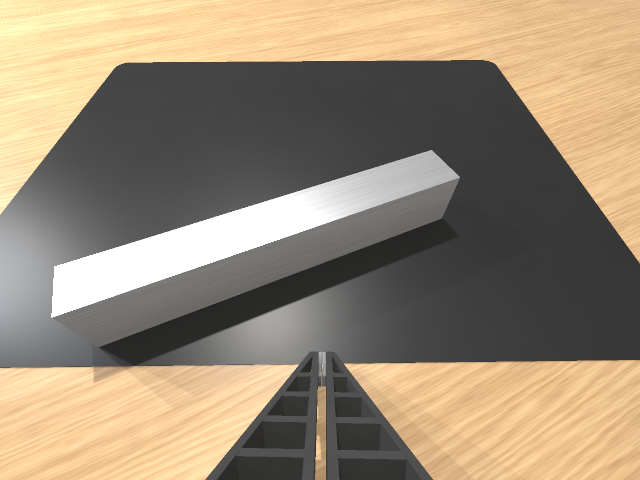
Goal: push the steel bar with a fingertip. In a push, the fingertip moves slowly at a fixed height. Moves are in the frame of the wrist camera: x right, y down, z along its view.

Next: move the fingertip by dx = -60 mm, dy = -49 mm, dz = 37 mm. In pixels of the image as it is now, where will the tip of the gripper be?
(207, 239)

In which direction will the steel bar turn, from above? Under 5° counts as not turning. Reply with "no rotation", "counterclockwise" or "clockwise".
clockwise

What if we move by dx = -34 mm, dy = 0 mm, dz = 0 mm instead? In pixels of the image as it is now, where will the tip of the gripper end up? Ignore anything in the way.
(240, 356)
